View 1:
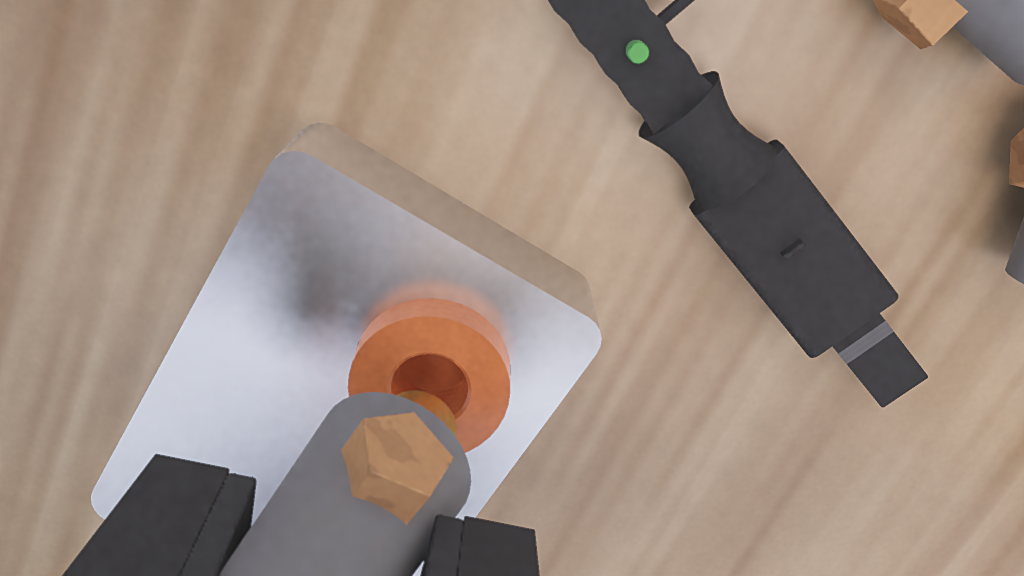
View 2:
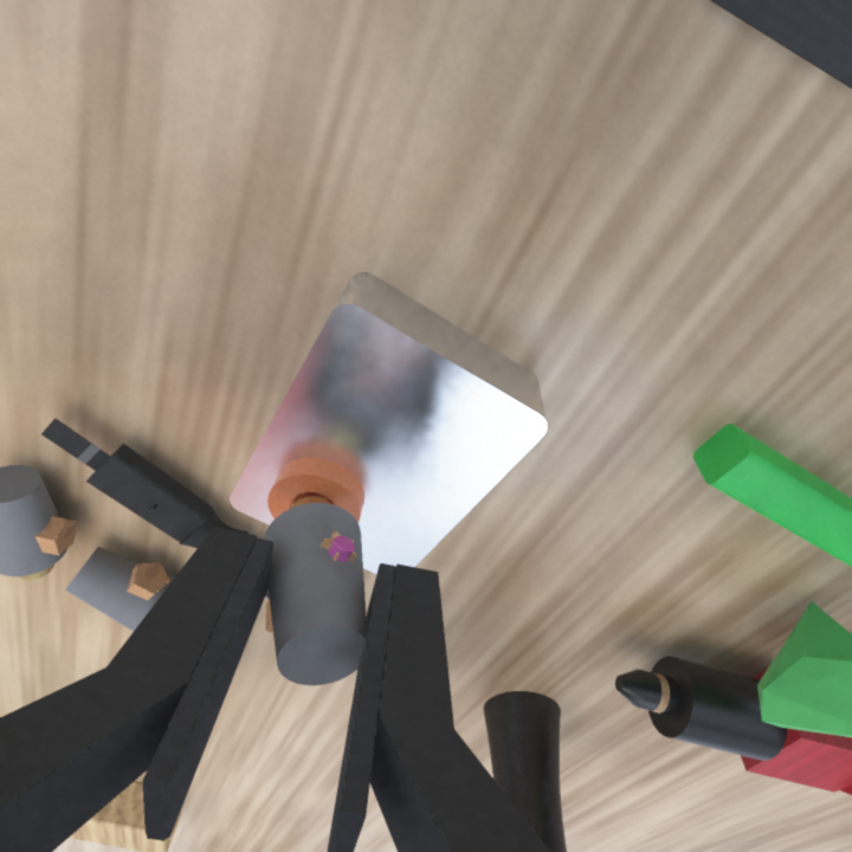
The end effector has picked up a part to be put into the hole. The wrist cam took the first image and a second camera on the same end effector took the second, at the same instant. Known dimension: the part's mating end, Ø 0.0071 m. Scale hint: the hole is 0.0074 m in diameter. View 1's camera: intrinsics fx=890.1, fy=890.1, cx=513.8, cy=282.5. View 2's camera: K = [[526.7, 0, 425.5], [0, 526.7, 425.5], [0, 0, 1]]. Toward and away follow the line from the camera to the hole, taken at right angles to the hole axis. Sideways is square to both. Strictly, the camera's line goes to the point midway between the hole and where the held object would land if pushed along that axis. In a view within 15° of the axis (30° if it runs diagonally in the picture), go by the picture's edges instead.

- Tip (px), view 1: (423, 421)
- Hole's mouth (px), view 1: (429, 390)
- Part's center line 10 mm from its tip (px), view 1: (376, 487)
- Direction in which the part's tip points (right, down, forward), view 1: [0.31, -0.43, 0.85]
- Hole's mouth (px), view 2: (313, 509)
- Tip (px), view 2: (310, 513)
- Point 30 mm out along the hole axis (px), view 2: (250, 687)
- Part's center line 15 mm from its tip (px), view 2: (317, 583)
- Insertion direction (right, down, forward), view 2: [0.08, -0.58, 0.81]
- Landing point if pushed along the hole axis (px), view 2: (315, 502)
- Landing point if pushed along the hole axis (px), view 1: (425, 407)

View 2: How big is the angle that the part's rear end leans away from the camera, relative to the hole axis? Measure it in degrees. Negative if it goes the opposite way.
-11

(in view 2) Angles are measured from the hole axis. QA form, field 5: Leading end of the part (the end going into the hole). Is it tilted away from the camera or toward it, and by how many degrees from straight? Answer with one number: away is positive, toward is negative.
11°

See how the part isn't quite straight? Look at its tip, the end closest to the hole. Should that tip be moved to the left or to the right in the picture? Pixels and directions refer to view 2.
Right

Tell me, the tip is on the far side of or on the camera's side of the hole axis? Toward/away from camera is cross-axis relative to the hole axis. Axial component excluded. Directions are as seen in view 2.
Camera's side

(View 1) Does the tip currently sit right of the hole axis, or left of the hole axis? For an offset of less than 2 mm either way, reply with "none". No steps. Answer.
none

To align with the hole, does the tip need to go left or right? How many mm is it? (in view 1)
0 mm

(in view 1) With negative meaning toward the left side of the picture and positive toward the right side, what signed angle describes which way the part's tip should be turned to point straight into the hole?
-17°

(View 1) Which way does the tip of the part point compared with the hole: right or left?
Right
